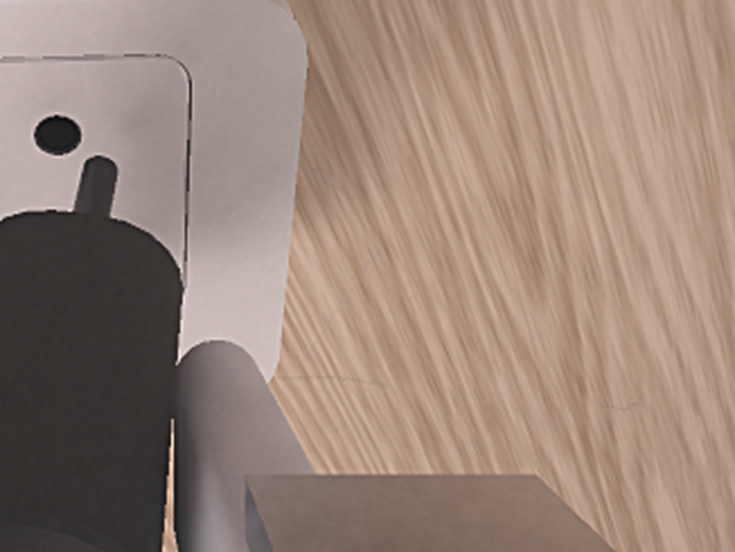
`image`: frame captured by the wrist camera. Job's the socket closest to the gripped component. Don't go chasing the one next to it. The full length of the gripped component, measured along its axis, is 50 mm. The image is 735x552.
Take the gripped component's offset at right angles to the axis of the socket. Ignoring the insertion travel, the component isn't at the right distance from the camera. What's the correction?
Bring it closer to the camera.
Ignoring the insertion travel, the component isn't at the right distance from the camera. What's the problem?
It's too far from the camera.
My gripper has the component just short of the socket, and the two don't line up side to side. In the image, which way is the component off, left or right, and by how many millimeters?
Right, 5 mm
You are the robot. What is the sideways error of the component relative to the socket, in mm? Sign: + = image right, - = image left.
+5 mm
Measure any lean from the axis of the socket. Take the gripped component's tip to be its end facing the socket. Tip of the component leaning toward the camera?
Yes
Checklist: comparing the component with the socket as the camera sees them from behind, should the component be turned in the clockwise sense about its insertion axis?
No
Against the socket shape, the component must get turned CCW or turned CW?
CCW
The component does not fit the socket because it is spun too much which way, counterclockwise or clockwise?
clockwise
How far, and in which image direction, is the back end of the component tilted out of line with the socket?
9° to the left
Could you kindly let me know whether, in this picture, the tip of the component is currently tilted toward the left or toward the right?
The tip is tilted toward the right.
